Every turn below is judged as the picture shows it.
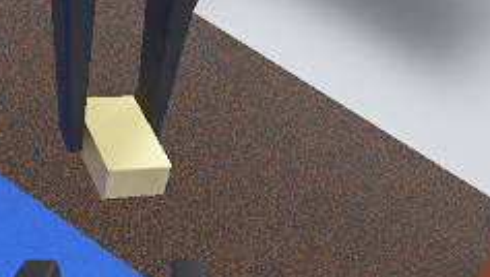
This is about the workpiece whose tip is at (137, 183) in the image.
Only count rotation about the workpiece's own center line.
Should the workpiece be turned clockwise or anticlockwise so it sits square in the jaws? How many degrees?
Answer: anticlockwise, 6°
